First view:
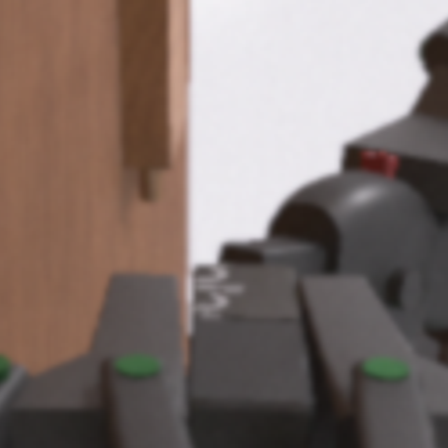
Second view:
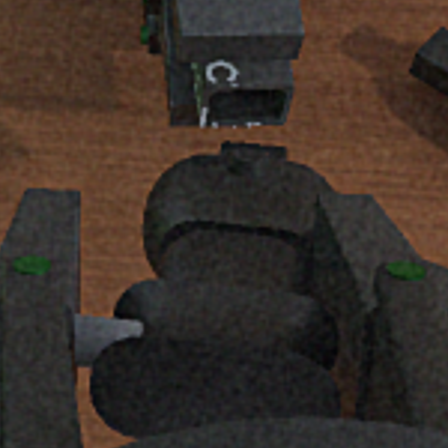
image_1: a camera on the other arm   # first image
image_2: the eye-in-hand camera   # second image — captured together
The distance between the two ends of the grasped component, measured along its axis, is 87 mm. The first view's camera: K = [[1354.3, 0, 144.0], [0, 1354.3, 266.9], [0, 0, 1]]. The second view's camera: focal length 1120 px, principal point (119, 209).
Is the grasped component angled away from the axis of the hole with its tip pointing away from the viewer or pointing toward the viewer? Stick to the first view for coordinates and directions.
toward
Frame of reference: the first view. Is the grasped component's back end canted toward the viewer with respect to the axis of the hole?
no
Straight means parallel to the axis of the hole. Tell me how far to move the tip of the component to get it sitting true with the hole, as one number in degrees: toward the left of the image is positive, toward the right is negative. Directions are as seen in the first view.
-34°
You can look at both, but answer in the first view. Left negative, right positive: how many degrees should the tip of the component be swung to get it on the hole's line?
34°
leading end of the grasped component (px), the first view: (236, 290)
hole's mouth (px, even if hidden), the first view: (241, 328)
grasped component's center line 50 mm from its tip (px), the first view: (403, 268)
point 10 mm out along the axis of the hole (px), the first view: (240, 298)
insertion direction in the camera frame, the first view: [-0.05, 0.36, -0.93]
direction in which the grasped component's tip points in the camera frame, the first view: [-0.62, 0.06, -0.78]
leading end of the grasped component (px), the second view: (253, 162)
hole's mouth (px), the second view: (246, 106)
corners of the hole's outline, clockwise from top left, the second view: (213, 92), (284, 90), (277, 120), (208, 121)
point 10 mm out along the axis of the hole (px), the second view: (251, 148)
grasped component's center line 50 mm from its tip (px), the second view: (234, 271)
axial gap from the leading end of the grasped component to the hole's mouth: 13.2 mm
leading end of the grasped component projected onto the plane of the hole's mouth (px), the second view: (245, 108)
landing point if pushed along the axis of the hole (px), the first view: (237, 327)
